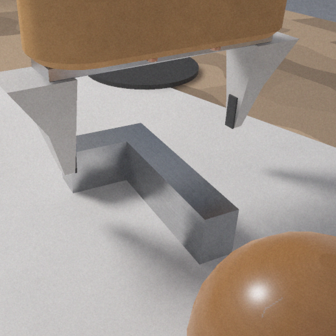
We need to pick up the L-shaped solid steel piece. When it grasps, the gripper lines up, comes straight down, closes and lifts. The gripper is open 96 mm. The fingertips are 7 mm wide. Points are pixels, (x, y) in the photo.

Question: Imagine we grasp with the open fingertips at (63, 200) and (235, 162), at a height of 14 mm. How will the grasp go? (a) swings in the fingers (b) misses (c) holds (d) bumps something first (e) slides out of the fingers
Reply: c
